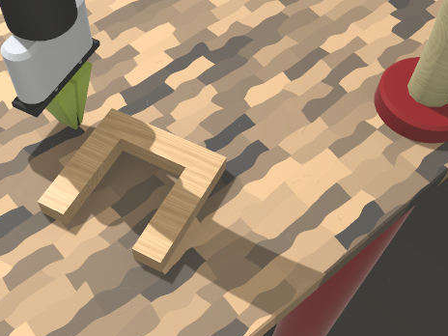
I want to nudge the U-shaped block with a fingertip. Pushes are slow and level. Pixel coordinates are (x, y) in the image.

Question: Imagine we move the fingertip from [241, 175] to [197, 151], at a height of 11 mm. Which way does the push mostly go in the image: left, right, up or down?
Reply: left

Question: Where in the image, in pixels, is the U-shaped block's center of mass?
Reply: [140, 176]

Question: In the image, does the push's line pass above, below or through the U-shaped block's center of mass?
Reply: Above it

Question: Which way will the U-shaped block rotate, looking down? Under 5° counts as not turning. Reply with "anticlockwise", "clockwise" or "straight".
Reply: anticlockwise
